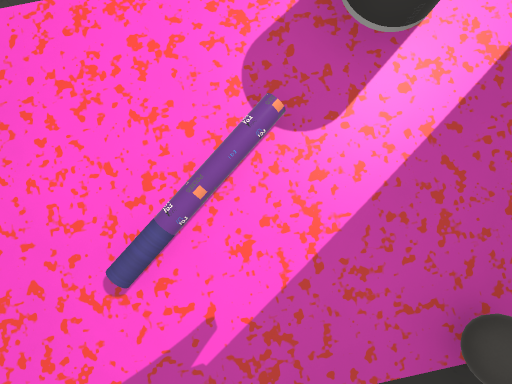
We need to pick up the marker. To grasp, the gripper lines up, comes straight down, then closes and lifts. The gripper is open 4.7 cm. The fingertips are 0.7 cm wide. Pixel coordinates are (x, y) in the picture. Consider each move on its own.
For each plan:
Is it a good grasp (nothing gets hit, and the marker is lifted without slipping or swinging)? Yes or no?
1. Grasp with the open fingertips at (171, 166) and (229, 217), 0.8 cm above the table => Yes
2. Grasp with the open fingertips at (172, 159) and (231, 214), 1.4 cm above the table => No
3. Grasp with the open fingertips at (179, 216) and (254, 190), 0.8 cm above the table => No
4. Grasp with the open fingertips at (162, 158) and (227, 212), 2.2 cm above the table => No
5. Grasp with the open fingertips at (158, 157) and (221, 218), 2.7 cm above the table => No
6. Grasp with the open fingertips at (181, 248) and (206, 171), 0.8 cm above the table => No
